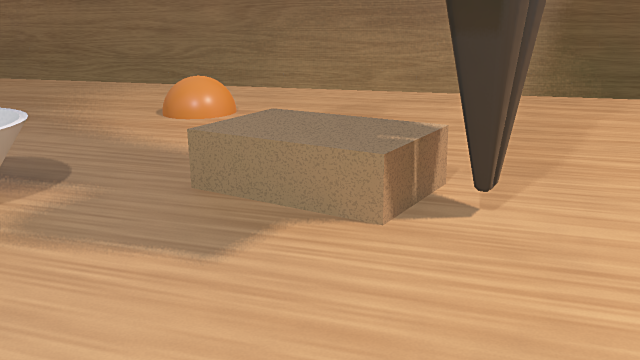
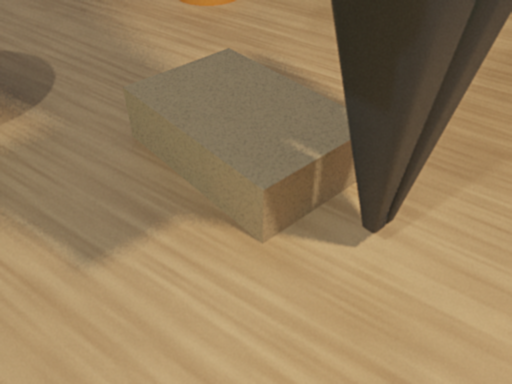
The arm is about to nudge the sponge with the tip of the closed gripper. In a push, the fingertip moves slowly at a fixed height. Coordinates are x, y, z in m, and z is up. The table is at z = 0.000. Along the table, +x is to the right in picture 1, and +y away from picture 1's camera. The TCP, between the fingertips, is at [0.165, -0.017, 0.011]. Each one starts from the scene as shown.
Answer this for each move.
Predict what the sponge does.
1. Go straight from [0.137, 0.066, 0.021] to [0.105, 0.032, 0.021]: It slides along with almost no turn.
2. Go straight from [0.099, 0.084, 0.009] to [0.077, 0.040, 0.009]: It slides, and turns counterclockwise by about 30° (seen from above).
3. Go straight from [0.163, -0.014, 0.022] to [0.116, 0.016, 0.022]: It slides along with almost no turn.
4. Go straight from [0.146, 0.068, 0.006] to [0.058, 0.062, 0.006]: It slides, and turns counterclockwise by about 25° (seen from above).
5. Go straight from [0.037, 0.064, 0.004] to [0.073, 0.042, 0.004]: It slides along with almost no turn.
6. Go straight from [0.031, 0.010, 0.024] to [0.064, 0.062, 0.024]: It slides, and turns clockwise by about 35° (seen from above).
